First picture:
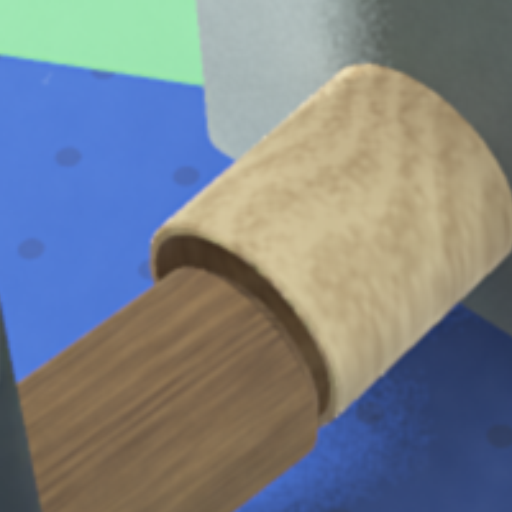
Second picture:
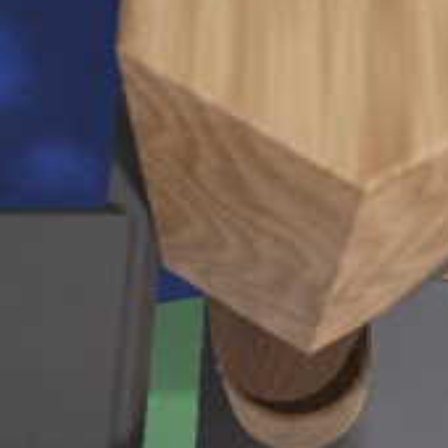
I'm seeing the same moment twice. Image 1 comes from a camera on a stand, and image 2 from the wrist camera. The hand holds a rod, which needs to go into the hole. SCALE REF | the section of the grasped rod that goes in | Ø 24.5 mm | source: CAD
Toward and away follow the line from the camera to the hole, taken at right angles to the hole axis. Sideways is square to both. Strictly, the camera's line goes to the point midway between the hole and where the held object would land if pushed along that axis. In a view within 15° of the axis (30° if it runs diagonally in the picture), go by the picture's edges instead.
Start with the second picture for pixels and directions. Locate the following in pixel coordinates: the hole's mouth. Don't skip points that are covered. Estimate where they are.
(294, 339)

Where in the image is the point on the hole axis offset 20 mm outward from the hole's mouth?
(292, 306)

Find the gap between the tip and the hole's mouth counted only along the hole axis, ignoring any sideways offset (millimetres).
1

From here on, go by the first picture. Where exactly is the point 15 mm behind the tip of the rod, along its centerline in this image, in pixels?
(149, 431)

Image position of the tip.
(252, 354)

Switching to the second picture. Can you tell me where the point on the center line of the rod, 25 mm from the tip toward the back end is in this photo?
(288, 293)

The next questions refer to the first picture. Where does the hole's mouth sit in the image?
(241, 328)

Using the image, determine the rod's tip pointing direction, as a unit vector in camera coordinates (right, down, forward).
[0.72, -0.52, 0.46]

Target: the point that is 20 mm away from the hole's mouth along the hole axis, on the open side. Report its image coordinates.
(113, 444)

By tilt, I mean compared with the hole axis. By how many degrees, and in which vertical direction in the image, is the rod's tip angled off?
5° down

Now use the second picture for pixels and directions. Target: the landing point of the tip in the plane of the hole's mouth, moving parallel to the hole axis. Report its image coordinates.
(280, 331)

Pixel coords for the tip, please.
(280, 329)

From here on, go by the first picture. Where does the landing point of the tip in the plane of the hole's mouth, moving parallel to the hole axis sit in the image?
(258, 347)
